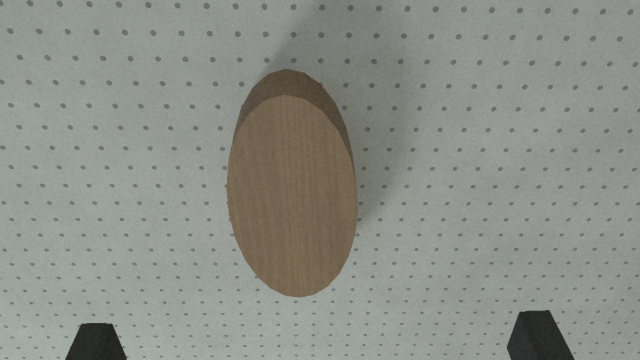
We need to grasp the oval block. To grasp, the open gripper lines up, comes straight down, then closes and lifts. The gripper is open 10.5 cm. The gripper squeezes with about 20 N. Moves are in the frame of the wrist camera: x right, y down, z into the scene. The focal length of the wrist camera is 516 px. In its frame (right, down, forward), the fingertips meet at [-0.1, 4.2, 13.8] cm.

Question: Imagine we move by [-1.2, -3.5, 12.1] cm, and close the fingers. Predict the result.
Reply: It's held firmly, and lifts cleanly.
